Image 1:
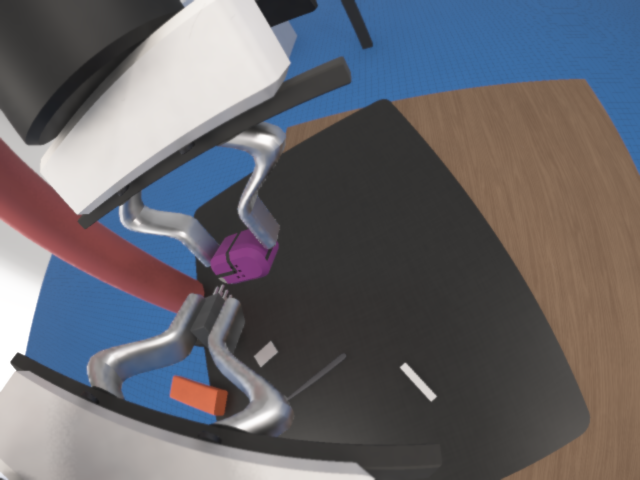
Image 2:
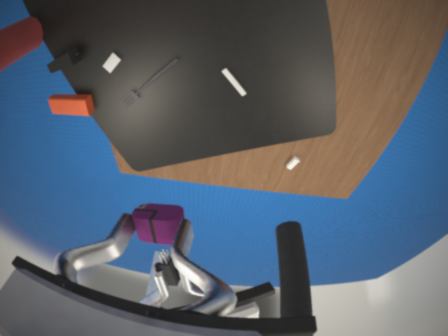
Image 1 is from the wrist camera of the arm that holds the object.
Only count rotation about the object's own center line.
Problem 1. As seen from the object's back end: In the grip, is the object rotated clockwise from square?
no

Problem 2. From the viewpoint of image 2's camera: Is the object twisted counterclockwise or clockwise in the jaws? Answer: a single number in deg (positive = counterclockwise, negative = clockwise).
-26
